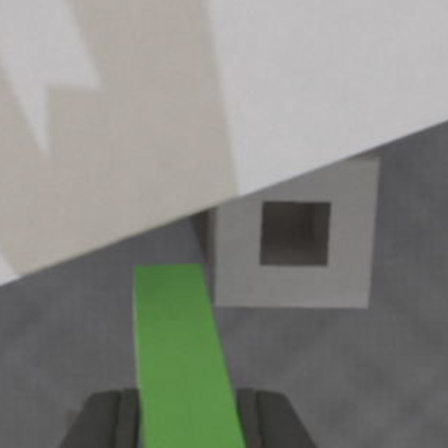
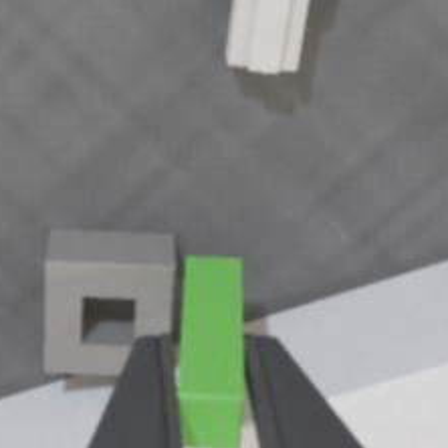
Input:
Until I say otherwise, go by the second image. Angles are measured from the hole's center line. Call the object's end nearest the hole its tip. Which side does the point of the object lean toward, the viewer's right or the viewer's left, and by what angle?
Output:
The viewer's right, 3°

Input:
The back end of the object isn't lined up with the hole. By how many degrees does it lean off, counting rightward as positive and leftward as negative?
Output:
-3°

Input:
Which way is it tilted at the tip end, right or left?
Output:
right

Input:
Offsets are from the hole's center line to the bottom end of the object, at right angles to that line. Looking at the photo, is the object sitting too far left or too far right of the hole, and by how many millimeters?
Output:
Too far right, 19 mm

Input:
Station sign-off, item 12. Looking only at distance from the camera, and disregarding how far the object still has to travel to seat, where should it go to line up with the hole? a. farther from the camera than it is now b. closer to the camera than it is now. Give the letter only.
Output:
a

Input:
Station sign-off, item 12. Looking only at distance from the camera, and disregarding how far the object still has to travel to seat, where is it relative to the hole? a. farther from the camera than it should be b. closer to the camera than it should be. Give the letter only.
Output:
b

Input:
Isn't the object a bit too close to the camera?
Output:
Yes
